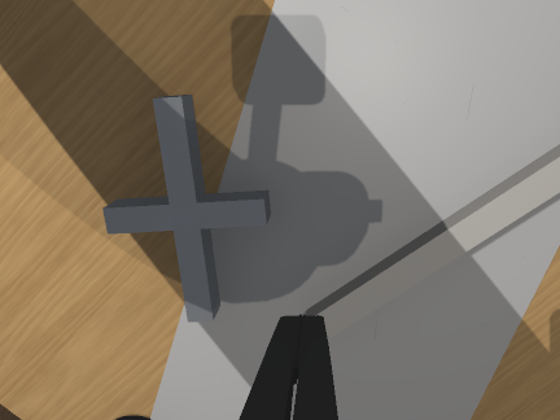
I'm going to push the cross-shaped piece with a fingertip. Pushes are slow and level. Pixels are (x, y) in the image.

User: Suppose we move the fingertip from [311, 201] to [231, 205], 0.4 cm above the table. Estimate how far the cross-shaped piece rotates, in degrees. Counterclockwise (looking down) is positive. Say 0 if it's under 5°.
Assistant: 0
